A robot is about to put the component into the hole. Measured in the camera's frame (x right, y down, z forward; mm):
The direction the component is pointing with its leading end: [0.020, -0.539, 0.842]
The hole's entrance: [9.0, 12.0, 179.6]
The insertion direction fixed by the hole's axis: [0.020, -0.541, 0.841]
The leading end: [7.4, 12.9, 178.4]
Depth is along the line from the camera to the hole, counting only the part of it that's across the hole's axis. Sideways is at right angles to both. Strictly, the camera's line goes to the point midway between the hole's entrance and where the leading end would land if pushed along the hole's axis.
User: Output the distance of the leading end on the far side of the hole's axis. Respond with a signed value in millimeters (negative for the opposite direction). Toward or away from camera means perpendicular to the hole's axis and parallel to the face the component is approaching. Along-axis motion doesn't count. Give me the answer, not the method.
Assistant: 0
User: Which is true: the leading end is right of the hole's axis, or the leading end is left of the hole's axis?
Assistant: left
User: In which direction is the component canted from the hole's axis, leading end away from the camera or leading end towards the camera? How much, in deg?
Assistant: 0 degrees
